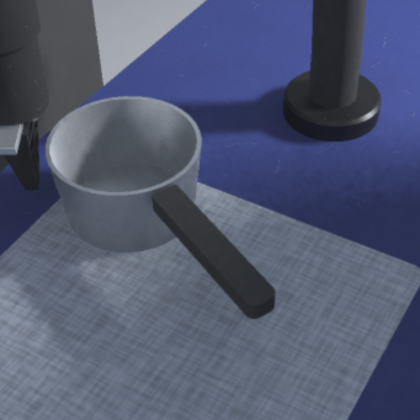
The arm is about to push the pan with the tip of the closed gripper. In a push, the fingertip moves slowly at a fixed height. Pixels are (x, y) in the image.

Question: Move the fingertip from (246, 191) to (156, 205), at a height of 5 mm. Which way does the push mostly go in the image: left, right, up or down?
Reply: left

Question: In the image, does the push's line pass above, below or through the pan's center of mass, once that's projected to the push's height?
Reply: Through it

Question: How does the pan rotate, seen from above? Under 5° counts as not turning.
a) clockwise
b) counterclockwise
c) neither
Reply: c
